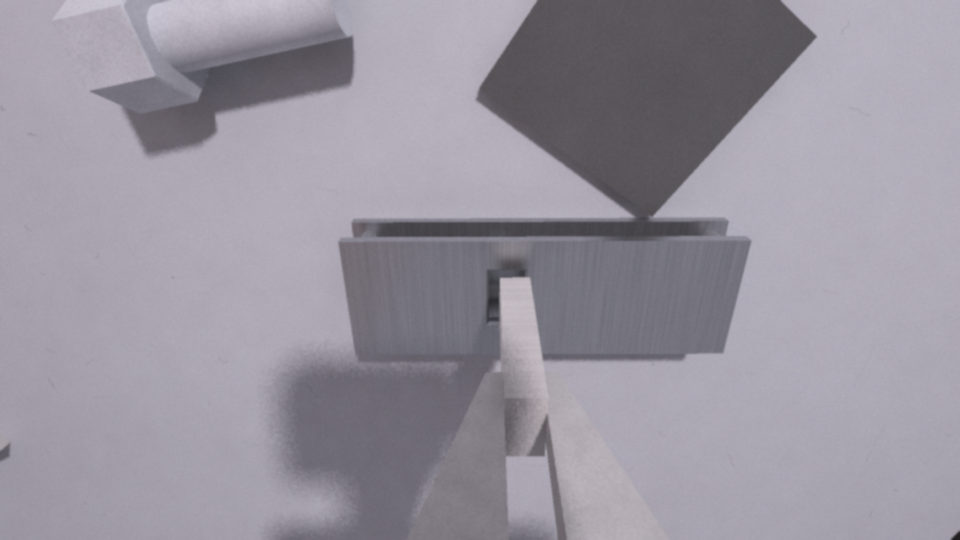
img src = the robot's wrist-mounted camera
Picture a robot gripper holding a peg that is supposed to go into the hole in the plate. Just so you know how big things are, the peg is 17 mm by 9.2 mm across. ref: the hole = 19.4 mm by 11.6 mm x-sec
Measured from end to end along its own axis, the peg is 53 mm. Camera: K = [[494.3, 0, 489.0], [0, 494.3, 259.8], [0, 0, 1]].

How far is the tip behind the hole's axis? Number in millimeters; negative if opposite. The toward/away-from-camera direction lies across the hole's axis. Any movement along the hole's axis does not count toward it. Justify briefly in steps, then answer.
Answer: Tip at (514, 301), hole at (506, 297)
Gap along the axis ≈ 6.8 mm
Pushed straight in, it lands at (513, 290)
Its miss has a component of 6.6 px toward the viewer
Scale that way ≈ 2.66 px/mm
Offset = 6.6 / 2.66 = 2.5 mm
=> -2.5

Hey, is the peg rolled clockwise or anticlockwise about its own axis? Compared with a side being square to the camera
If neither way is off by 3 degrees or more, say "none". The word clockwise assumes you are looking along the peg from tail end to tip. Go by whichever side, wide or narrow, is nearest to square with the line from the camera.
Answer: clockwise

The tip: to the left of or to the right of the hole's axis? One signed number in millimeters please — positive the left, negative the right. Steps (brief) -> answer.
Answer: Tip at (514, 301), hole at (506, 297)
Gap along the axis ≈ 6.8 mm
Pushed straight in, it lands at (513, 290)
Its miss has a component of 7.2 px to the right
Scale that way ≈ 3.07 px/mm
Offset = 7.2 / 3.07 = 2.3 mm
=> -2.3

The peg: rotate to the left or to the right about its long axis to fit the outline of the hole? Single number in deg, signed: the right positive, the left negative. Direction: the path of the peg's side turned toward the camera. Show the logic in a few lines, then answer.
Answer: Across its tip, its midline runs from (499, 301) to (529, 301)
Matched to the hole, that would run from (499, 301) to (529, 301)
So it's rolled about 0°
=> 0
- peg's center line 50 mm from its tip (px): (524, 418)
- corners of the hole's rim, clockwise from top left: (488, 271), (525, 271), (523, 322), (489, 322)
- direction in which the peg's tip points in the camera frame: [0.00, -0.44, 0.90]
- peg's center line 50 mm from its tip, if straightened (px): (524, 418)
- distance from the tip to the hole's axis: 3.4 mm
